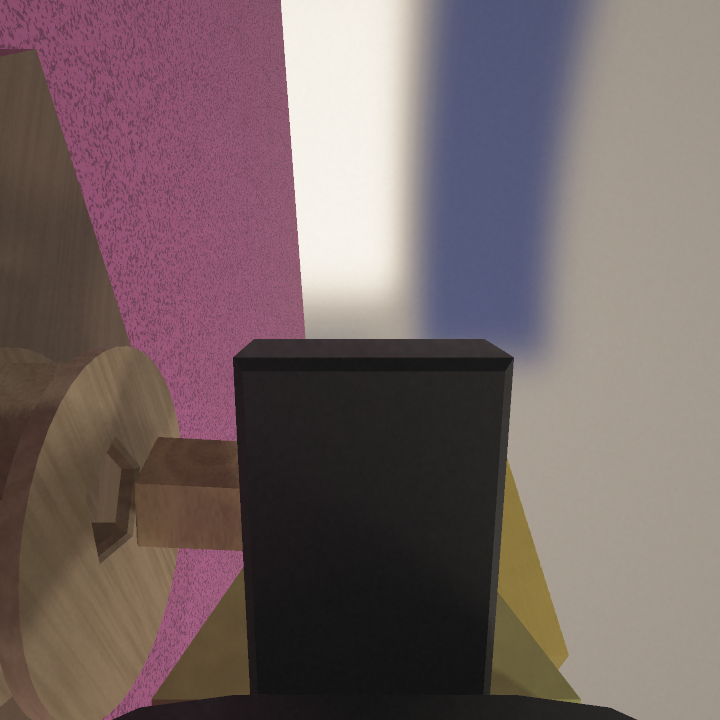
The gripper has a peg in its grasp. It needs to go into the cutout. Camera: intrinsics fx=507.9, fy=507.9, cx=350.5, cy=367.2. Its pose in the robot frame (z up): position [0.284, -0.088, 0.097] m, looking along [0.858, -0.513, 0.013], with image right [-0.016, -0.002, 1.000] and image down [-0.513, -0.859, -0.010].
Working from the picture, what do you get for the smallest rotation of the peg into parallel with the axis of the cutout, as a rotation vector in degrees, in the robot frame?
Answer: [-4, 1, 0]
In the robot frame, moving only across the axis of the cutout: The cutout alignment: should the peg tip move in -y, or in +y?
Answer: +y
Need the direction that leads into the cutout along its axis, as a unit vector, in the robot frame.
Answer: [0.00, 0.00, -1.00]
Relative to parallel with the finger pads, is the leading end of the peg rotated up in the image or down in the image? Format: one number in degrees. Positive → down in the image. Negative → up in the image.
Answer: -3.7
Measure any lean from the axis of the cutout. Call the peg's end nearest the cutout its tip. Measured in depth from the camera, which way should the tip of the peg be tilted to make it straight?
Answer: Away from the camera
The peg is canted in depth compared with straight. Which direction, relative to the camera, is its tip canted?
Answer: Toward the camera
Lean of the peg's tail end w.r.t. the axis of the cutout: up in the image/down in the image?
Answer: down
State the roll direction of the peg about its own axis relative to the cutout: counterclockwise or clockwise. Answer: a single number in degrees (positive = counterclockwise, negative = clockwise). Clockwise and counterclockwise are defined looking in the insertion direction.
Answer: -4.8
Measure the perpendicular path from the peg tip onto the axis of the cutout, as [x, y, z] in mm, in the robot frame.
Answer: [-2.9, 0.9, 0.0]
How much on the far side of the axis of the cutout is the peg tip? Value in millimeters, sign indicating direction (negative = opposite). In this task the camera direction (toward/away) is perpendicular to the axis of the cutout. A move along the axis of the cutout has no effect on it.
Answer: 2.7
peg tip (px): (152, 491)
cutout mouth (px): (116, 498)
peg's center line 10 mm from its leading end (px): (196, 494)
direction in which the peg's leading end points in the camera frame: [-1.00, -0.06, -0.04]
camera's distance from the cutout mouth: 12.7 cm
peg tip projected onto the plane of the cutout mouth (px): (122, 492)
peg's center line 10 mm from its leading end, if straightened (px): (196, 491)
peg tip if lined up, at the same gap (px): (147, 498)
